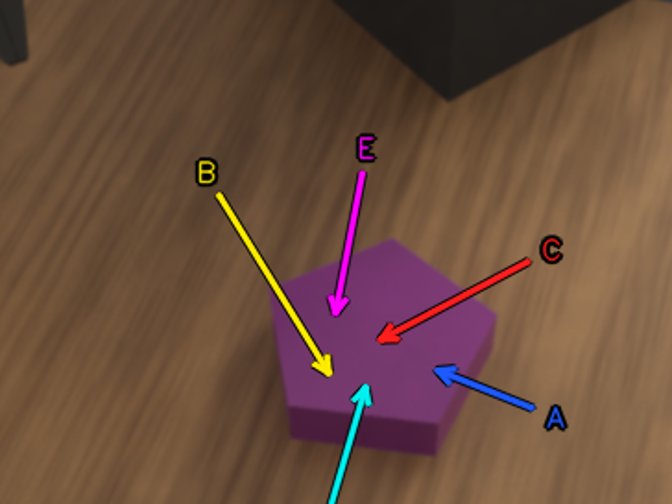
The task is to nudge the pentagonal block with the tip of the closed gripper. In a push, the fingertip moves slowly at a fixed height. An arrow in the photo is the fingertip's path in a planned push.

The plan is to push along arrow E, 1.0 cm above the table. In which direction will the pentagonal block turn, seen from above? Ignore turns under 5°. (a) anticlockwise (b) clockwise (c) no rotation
a

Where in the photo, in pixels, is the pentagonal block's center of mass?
[376, 348]

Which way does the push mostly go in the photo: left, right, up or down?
down
